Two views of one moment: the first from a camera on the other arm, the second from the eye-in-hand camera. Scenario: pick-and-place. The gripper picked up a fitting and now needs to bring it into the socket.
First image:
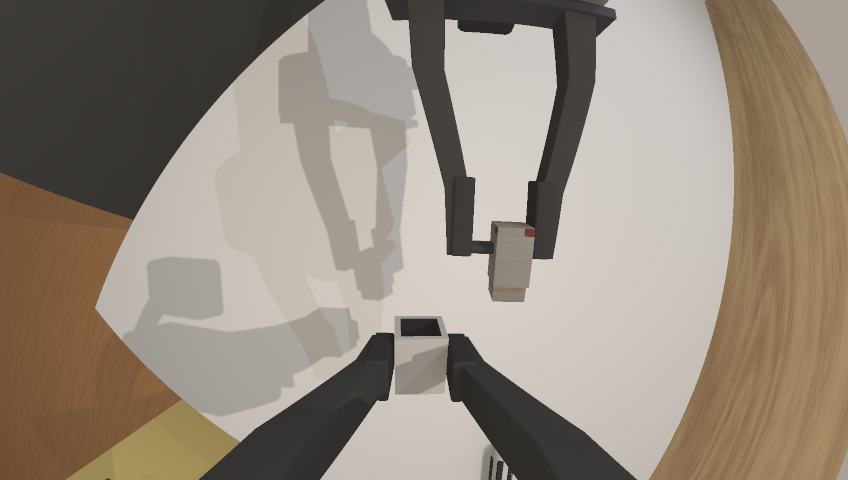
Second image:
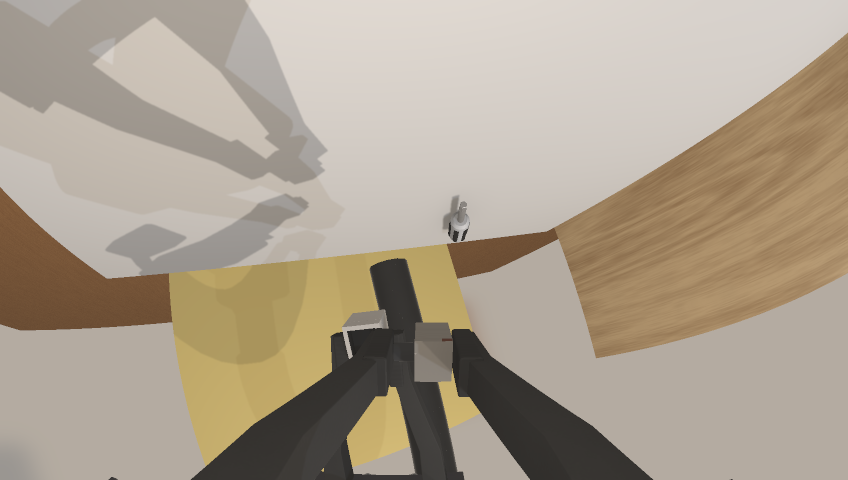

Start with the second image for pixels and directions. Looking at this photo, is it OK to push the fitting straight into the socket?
Not yet. Roll the fitting 9° counterclockwise, as seen from its rear end. Shift the fitting 34 mm left and 17 mm to the far side. Then push it straight in.

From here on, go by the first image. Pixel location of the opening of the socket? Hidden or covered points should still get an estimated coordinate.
(419, 326)

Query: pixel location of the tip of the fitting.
(505, 296)

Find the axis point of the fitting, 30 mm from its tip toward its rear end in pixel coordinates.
(511, 228)

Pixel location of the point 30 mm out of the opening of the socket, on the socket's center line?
(422, 258)

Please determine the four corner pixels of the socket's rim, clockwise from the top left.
(400, 318), (436, 318), (441, 335), (401, 335)

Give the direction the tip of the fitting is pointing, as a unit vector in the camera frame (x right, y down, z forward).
[-0.03, 0.98, 0.18]

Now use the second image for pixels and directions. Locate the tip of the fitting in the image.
(431, 335)

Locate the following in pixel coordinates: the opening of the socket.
(363, 343)

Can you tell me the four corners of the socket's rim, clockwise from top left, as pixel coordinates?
(347, 331), (375, 328), (380, 354), (353, 357)

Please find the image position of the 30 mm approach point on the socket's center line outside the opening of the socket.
(352, 366)

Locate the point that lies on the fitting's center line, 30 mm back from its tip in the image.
(433, 360)

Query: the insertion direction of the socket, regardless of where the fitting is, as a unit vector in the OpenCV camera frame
[0.00, -0.03, 1.00]

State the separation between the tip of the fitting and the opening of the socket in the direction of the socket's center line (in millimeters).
12 mm

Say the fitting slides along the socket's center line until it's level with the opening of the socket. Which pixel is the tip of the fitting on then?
(430, 328)

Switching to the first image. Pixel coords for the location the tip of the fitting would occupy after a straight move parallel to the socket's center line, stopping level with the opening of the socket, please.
(502, 320)
